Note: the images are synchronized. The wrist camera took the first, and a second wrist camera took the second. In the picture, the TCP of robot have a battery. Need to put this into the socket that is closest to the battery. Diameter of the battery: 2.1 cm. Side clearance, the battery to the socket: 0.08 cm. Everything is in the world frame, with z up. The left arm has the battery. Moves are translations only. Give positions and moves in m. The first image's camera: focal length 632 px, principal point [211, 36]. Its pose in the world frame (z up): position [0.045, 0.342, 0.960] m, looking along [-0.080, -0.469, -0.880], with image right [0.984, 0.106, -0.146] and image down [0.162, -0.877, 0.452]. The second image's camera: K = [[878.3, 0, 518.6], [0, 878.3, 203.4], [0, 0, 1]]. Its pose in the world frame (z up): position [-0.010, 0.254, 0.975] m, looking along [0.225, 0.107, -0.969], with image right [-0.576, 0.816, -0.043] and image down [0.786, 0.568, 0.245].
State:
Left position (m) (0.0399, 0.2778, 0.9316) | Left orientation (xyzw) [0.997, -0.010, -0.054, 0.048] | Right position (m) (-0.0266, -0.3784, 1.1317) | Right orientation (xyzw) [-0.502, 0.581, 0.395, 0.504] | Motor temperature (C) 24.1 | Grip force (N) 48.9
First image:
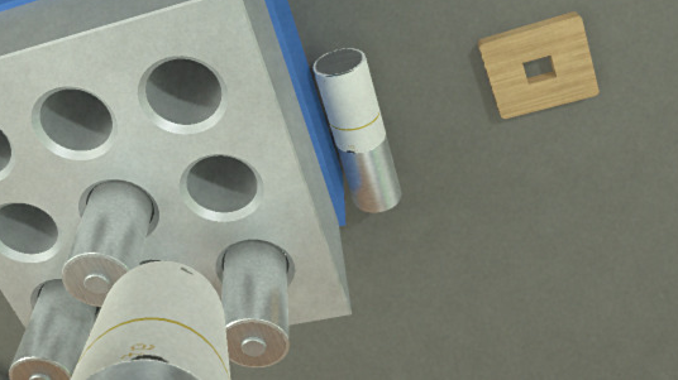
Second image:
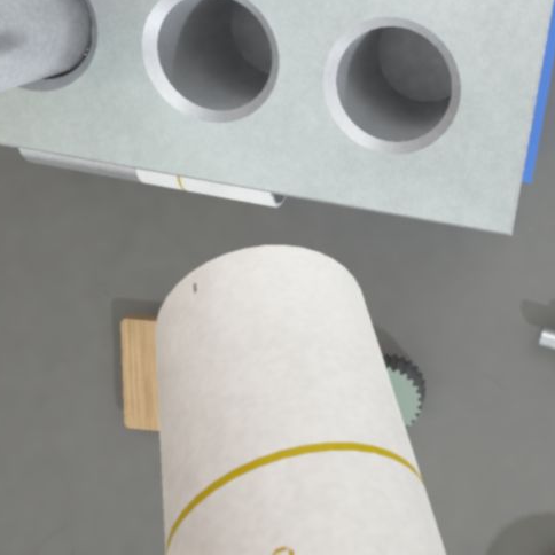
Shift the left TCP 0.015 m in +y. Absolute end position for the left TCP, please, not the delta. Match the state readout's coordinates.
(0.0399, 0.2928, 0.9316)
